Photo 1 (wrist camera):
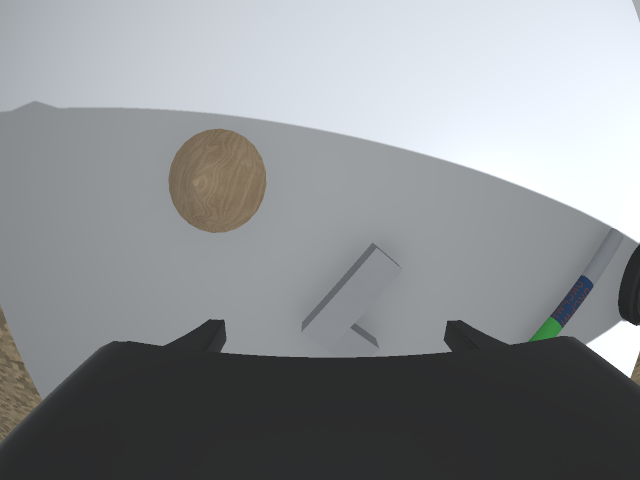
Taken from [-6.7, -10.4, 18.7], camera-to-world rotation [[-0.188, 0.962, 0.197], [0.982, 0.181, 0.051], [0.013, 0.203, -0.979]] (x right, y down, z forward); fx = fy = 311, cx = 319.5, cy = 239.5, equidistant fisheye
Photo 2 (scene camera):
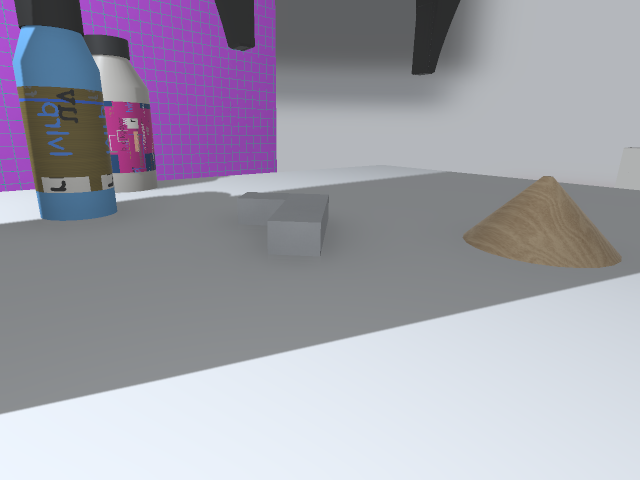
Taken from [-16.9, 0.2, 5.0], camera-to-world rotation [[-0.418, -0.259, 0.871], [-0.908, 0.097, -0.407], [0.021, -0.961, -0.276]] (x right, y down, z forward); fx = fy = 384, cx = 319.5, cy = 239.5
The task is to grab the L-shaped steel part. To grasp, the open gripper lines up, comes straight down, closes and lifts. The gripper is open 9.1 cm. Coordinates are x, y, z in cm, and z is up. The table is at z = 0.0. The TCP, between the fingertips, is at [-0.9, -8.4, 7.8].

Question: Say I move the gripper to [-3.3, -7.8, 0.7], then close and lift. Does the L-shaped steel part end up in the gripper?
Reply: No

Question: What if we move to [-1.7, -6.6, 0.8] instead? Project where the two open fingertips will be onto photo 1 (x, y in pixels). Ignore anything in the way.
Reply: [286, 268] and [431, 269]

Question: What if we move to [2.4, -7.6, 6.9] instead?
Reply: [241, 380] and [429, 379]

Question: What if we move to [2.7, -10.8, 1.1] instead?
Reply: [213, 321] and [353, 325]

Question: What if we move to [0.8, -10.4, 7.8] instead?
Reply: [178, 351] and [388, 359]
